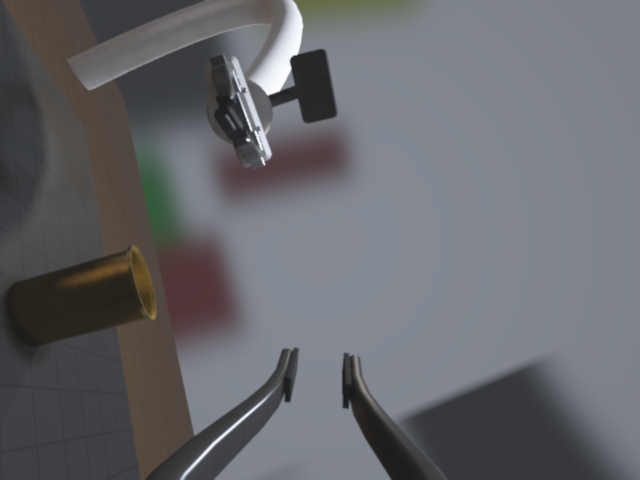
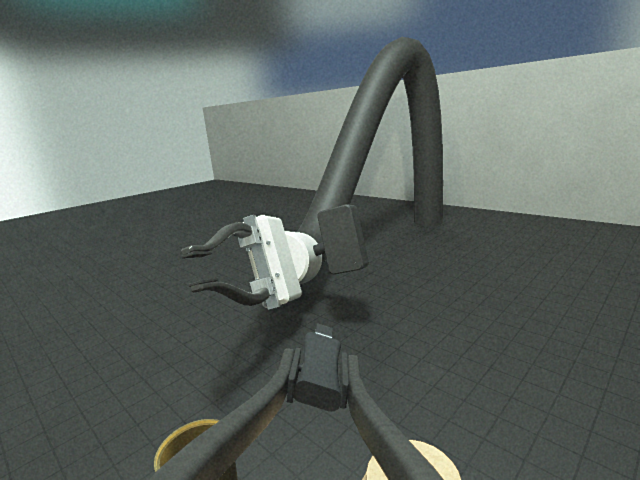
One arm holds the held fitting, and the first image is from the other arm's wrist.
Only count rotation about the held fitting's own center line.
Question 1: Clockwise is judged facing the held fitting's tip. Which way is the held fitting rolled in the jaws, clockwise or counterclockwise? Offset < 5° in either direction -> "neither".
Counterclockwise

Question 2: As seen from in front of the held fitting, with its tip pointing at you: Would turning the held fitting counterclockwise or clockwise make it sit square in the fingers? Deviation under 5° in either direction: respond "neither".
Clockwise
